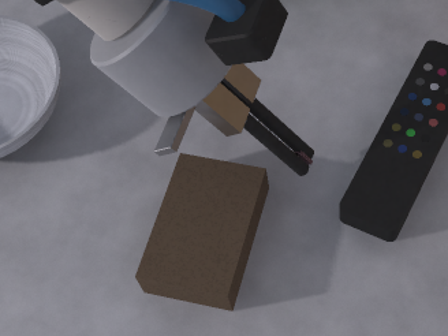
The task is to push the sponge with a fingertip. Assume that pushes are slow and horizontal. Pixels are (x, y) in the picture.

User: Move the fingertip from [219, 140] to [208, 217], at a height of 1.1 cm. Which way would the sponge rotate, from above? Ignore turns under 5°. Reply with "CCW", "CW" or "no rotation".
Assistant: no rotation

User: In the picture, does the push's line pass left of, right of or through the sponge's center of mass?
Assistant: Through it

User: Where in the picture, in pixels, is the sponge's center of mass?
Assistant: [205, 229]

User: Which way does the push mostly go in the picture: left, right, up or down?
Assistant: down
